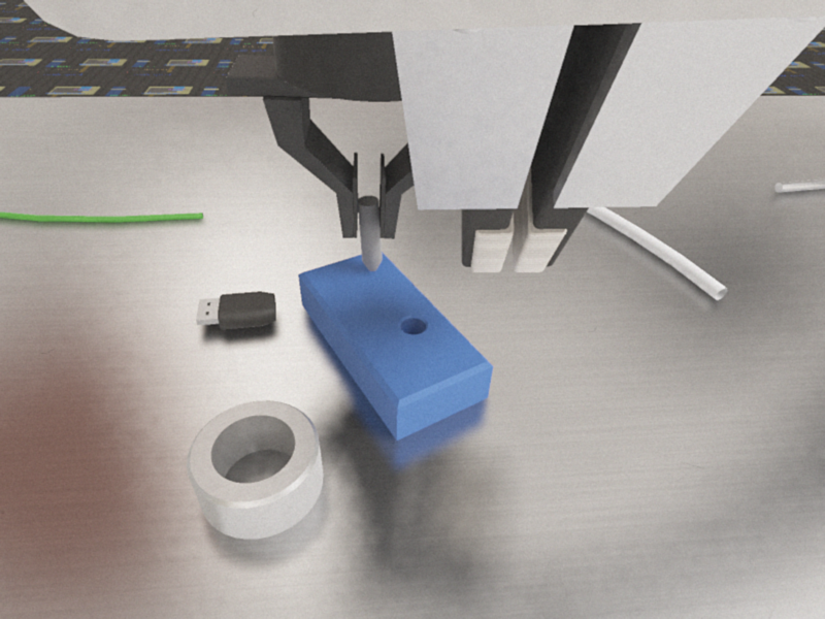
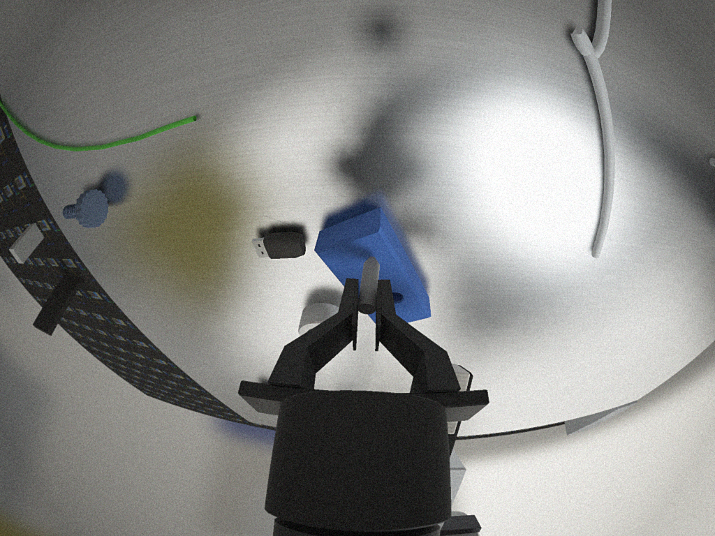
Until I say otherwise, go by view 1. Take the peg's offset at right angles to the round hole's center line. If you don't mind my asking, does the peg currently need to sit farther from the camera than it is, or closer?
closer
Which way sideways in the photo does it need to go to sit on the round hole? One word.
right
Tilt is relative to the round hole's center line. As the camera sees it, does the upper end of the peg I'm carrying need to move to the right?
Yes
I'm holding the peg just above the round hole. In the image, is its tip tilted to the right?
Yes
